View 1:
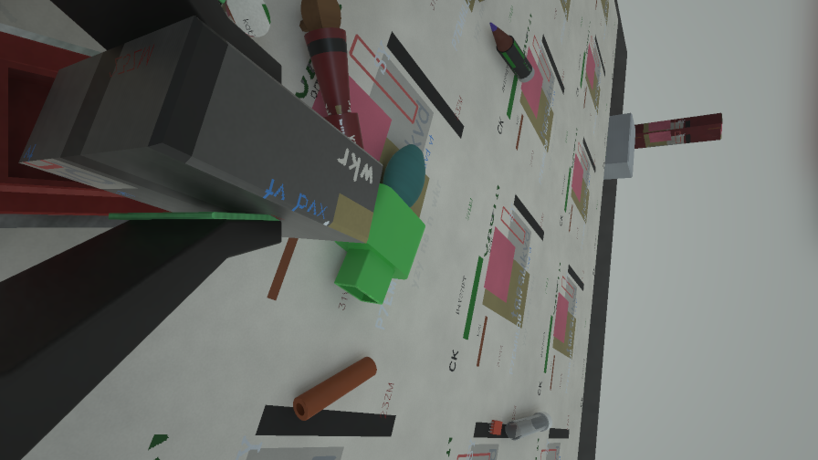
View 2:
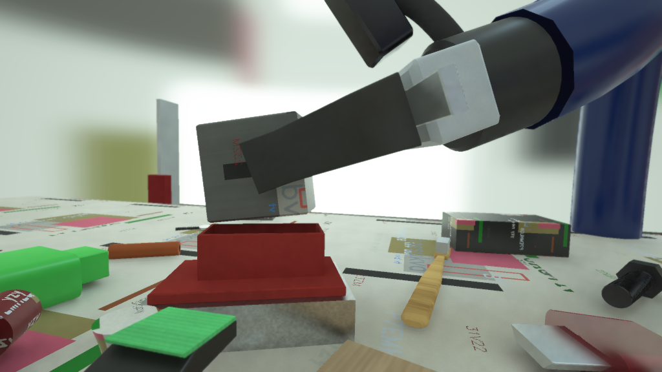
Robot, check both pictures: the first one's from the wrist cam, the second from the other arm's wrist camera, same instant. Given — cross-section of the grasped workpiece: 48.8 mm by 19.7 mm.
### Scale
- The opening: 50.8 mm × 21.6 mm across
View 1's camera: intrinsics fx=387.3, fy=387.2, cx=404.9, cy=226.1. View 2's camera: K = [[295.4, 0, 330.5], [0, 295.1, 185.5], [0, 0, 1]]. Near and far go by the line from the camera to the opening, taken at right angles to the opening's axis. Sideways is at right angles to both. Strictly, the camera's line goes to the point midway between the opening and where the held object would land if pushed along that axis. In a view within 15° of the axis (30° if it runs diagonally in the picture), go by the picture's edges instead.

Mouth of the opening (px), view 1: (153,143)
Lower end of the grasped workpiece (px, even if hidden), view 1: (164,167)
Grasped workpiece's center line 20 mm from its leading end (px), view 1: (215,164)
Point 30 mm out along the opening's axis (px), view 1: (212,124)
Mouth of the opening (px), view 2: (265,228)
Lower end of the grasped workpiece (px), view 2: (264,215)
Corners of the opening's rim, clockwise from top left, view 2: (202,234), (214,224), (315,223), (320,232)
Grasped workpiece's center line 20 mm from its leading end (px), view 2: (259,175)
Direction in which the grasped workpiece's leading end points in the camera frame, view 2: [0.11, 0.99, 0.04]
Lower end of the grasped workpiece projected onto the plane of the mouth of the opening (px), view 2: (264,225)
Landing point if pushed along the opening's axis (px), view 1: (156,169)
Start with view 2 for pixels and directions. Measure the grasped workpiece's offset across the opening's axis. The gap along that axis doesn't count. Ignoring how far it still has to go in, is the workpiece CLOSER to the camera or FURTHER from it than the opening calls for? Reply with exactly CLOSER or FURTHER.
FURTHER
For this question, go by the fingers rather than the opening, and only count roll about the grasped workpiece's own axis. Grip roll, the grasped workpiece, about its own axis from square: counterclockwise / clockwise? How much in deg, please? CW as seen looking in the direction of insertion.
16° clockwise
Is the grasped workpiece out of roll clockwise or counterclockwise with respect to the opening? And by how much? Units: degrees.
17° clockwise
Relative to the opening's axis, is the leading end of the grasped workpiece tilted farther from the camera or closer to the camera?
Closer
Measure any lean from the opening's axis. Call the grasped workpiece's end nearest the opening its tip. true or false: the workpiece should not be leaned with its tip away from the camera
false
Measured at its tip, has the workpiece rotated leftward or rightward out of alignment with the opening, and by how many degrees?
Rightward, 7°
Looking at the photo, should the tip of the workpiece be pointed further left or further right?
It should be pointed further left.
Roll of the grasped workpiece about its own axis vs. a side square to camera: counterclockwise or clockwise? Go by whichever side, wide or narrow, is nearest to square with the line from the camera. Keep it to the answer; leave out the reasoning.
Clockwise
